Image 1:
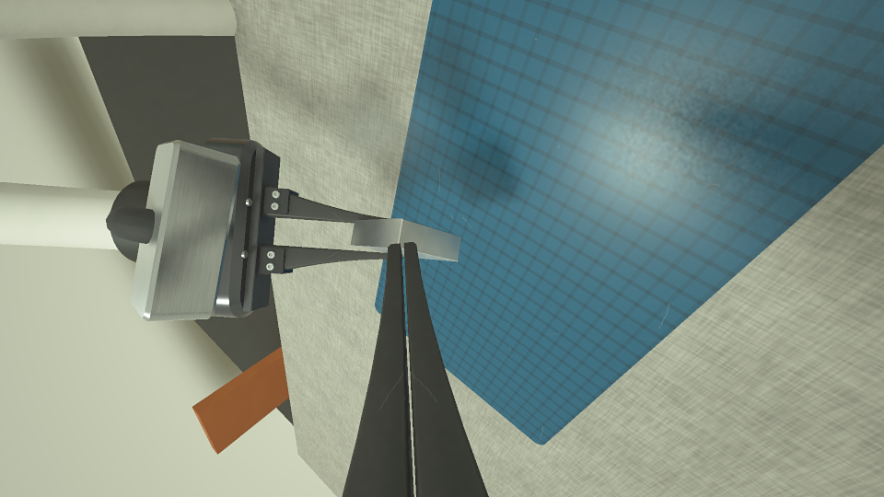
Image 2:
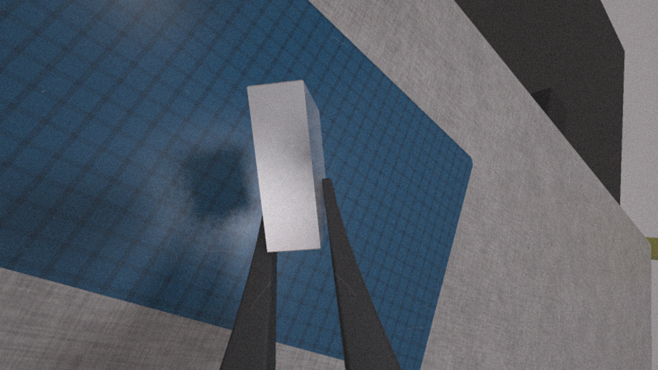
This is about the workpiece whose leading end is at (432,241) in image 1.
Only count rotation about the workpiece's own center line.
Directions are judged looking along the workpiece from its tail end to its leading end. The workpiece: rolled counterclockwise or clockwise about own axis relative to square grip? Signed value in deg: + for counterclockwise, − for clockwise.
6.6

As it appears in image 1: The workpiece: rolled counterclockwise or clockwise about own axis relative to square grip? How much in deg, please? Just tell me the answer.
Clockwise, 6.6°

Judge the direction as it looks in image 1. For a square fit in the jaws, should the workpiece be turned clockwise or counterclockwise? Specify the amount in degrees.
Counterclockwise, 6.6°

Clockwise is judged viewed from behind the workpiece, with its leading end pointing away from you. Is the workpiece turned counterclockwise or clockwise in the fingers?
Counterclockwise
